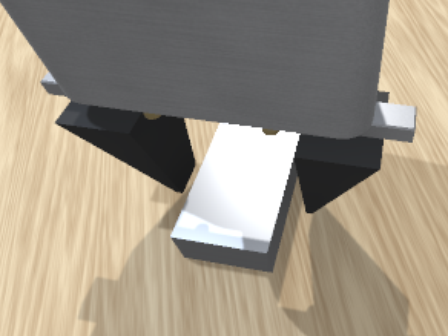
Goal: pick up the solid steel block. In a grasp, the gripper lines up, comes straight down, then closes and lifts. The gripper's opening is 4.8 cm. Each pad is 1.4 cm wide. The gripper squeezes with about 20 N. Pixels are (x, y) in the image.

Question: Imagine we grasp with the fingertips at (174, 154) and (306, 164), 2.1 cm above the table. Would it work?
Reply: No.
